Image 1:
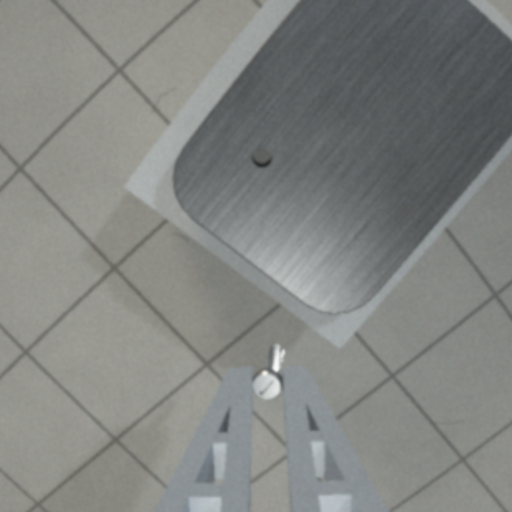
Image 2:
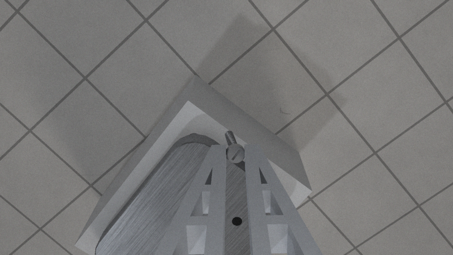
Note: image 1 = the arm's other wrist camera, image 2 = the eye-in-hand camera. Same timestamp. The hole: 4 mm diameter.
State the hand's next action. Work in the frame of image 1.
Swing the held component's tail end 7° right, pivoting on its tip. Shift the held component 3.0 mm left and 38.6 mm up in the image. Then guide it straight in.
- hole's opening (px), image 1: (262, 157)
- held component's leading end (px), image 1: (276, 350)
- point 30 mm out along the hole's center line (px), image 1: (262, 179)
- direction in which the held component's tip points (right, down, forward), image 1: [0.13, -0.38, 0.92]
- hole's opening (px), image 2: (237, 221)
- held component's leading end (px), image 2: (229, 134)
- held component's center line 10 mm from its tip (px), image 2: (233, 145)
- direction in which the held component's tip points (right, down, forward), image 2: [-0.12, -0.35, 0.93]
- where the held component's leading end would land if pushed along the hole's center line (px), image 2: (229, 127)
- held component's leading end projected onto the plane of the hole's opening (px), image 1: (275, 339)
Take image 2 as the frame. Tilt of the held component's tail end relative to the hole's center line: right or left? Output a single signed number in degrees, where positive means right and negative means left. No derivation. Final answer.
7
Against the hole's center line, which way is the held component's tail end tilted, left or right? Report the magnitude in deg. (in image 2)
7° right
